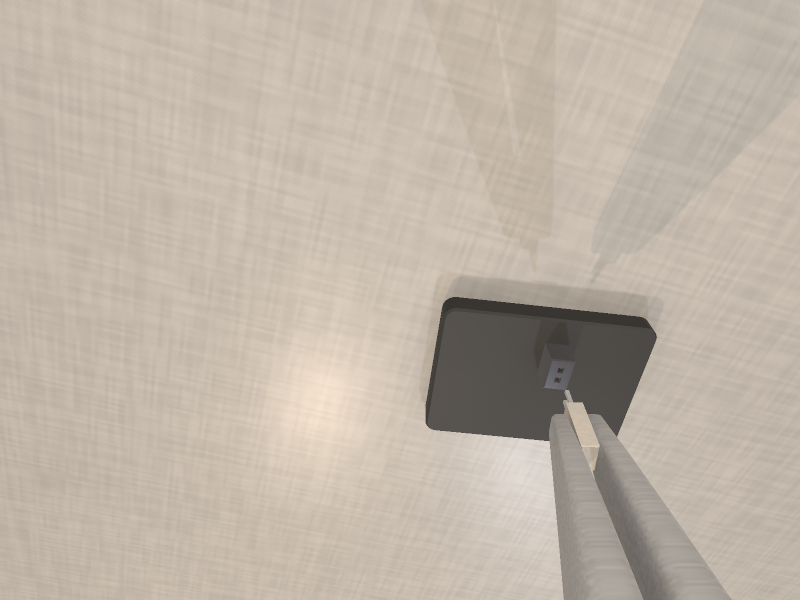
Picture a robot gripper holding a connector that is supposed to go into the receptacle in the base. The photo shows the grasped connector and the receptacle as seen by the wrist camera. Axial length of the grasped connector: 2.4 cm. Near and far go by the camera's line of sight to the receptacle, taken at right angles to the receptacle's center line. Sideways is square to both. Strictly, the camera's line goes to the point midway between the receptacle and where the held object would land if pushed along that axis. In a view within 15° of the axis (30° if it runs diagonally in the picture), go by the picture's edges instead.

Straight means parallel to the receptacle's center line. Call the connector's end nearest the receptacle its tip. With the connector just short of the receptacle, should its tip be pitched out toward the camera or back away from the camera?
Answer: Out toward the camera
